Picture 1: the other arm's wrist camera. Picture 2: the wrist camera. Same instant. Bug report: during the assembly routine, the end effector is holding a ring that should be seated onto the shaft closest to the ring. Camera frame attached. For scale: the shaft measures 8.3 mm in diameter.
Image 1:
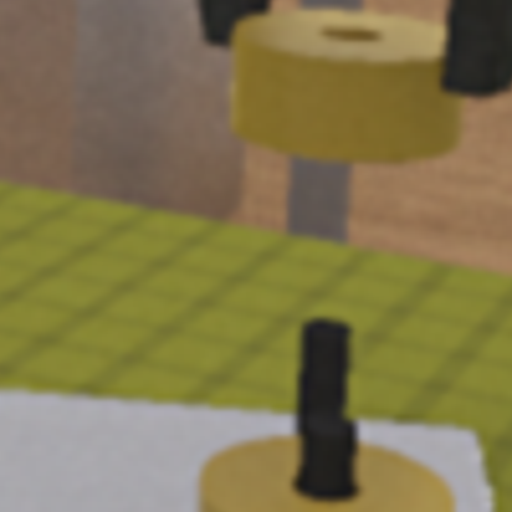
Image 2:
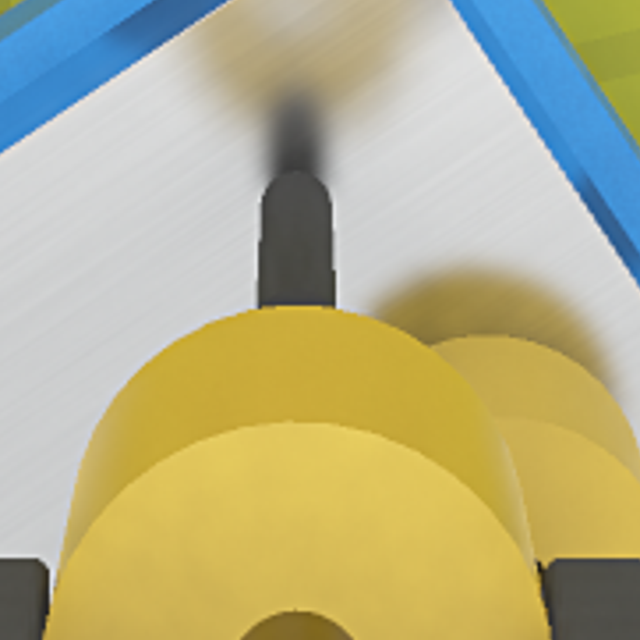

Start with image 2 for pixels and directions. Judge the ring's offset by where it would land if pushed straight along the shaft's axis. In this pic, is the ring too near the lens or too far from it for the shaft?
Too near
